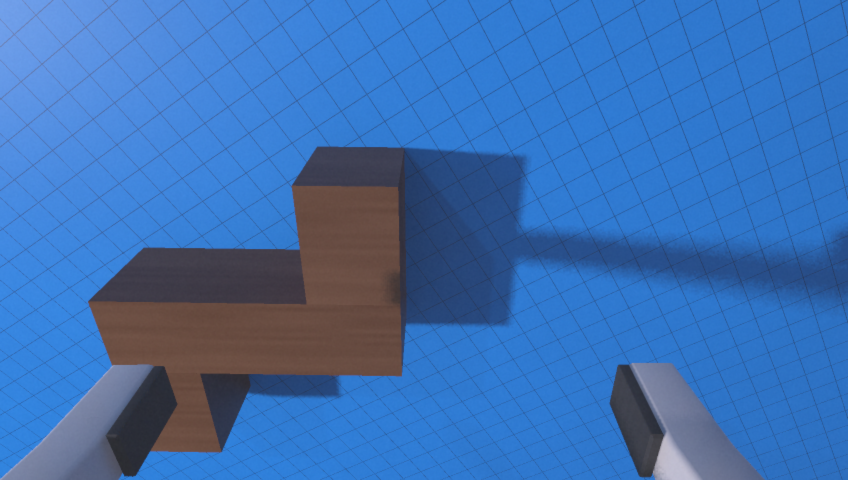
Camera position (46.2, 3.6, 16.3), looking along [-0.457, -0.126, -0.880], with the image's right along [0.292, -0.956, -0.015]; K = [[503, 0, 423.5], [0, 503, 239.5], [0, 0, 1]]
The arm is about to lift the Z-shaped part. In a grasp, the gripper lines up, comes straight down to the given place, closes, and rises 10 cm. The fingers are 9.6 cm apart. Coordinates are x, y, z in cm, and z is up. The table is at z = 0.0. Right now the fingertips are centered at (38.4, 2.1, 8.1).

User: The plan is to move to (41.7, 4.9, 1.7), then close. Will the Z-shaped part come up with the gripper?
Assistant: No

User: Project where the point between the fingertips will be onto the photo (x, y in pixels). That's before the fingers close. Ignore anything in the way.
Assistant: (343, 120)

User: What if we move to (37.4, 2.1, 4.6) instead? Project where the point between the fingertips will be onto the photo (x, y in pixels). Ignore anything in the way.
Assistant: (390, 319)

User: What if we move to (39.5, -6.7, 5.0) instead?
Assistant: (706, 347)

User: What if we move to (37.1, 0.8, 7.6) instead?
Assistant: (429, 420)

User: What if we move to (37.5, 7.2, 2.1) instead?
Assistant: (241, 228)

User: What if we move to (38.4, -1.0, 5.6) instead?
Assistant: (508, 342)

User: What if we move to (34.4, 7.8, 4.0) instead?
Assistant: (191, 337)

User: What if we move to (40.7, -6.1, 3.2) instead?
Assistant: (683, 274)
